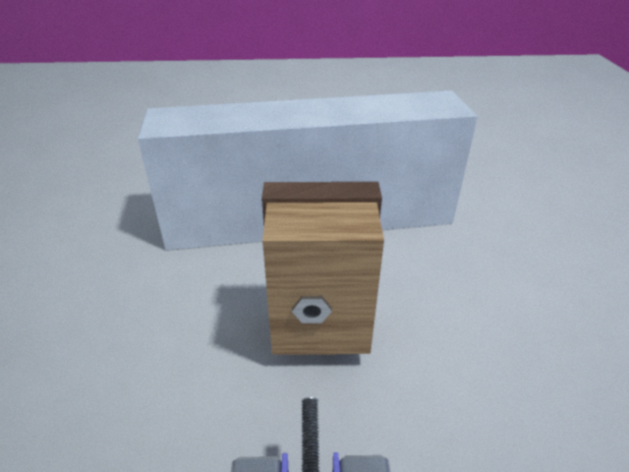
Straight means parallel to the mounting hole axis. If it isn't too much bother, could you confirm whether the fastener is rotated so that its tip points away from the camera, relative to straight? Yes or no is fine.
No

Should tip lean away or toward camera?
away

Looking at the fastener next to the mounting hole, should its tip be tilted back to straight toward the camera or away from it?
Its tip should be tilted back away from the camera.

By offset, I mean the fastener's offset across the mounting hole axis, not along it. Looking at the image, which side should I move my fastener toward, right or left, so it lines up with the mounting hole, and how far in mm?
Right, 0.7 mm

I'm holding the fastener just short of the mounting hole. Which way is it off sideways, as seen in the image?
Left.
